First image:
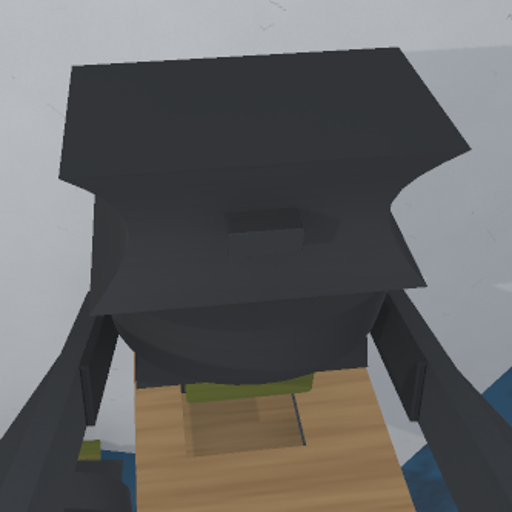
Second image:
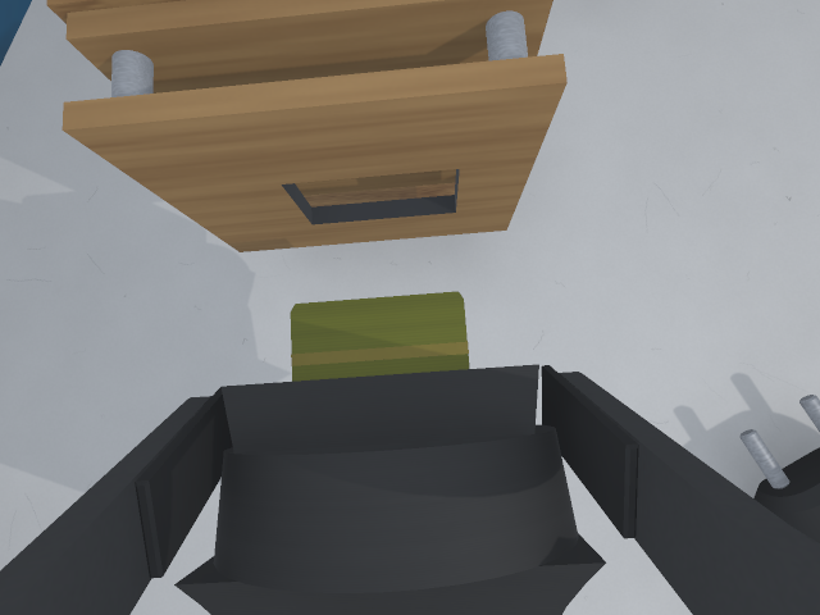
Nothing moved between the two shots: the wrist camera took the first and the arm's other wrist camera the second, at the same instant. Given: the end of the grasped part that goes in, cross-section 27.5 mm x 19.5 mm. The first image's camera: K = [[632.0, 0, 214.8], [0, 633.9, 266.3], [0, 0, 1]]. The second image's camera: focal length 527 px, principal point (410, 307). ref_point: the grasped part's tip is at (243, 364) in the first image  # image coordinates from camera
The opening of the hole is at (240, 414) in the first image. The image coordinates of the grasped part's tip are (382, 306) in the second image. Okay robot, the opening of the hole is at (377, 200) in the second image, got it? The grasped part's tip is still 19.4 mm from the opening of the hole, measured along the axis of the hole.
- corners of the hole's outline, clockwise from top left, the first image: (180, 385), (289, 374), (306, 445), (186, 457)
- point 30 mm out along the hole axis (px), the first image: (243, 336)
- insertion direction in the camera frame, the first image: [0.01, 0.72, 0.69]
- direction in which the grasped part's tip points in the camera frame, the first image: [0.01, 0.72, 0.69]
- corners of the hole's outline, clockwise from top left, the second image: (281, 184), (459, 168), (455, 212), (312, 224)
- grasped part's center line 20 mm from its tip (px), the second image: (389, 422)
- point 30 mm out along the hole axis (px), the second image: (387, 366)
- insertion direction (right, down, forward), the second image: [-0.07, -0.98, 0.16]
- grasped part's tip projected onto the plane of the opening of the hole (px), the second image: (376, 201)
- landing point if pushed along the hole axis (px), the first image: (241, 411)

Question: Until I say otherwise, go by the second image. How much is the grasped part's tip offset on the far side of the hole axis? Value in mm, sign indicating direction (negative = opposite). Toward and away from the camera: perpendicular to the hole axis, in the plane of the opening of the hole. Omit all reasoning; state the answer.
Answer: +0.7

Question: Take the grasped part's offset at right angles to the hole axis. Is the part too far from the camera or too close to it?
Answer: Too far from the camera, by 0.7 mm.

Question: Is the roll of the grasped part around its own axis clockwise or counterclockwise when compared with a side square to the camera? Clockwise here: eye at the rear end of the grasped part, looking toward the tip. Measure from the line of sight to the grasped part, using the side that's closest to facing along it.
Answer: counterclockwise

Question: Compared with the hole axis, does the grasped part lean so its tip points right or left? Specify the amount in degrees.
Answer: 0 degrees

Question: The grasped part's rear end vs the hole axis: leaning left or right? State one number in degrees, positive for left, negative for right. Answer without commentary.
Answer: 0

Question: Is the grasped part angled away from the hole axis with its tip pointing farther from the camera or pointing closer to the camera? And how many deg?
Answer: 0 degrees

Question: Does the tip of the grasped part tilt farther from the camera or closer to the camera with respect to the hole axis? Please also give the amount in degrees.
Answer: 0 degrees

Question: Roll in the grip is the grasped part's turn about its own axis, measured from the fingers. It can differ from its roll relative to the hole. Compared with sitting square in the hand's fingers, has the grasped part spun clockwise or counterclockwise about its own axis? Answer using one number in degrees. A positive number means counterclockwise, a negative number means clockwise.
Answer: +6
